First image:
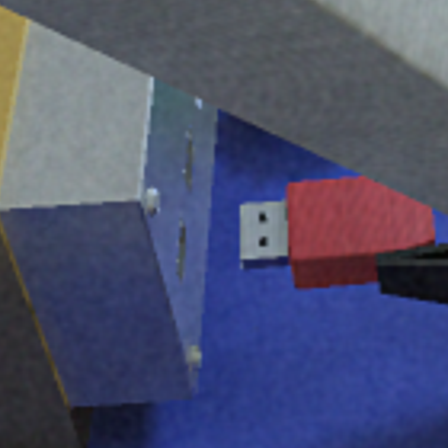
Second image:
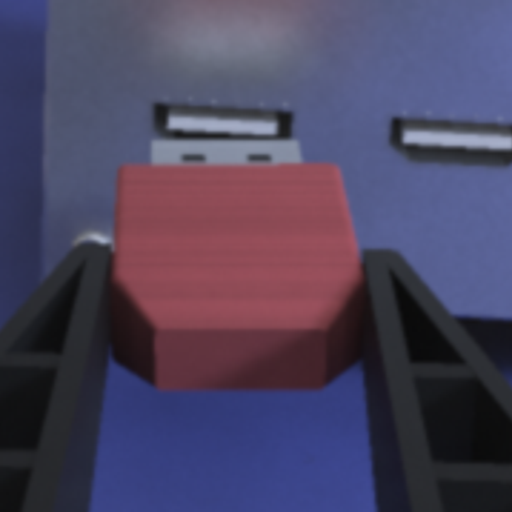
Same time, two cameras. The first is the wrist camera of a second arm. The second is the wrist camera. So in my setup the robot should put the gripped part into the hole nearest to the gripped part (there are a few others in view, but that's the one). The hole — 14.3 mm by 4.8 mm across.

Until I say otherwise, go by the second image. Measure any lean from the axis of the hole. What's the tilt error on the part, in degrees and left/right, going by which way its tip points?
3° left
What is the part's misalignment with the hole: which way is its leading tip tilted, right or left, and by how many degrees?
Left, 3 degrees
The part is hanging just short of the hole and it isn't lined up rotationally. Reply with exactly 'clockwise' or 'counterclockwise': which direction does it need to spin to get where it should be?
clockwise
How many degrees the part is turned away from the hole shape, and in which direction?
3° counterclockwise
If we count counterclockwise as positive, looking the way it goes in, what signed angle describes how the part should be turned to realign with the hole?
-3°
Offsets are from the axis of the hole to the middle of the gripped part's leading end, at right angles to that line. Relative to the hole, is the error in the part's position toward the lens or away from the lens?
Toward the lens
